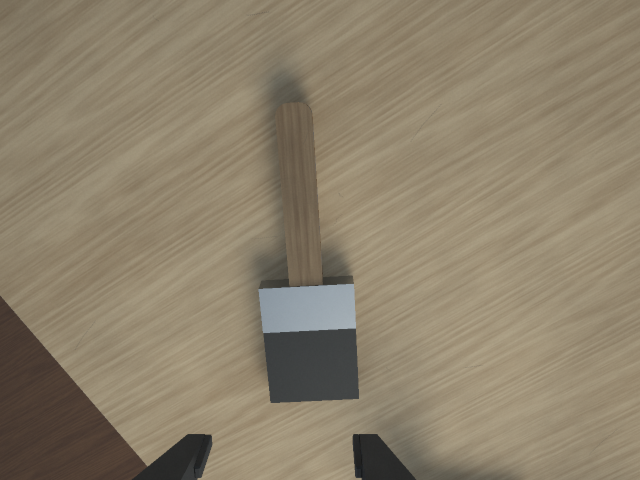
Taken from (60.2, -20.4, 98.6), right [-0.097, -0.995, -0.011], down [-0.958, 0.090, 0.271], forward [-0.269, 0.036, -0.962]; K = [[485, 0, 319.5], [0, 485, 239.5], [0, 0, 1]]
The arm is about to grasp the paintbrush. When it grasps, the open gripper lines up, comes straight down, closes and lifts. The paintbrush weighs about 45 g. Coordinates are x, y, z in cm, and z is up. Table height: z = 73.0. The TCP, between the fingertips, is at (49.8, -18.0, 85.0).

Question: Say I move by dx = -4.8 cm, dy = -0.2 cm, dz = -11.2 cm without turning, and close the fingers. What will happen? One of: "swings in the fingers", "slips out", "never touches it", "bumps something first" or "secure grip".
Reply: bumps something first

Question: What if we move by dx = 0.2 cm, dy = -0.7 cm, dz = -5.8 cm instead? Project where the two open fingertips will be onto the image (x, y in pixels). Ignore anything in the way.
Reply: (256, 346) and (361, 346)
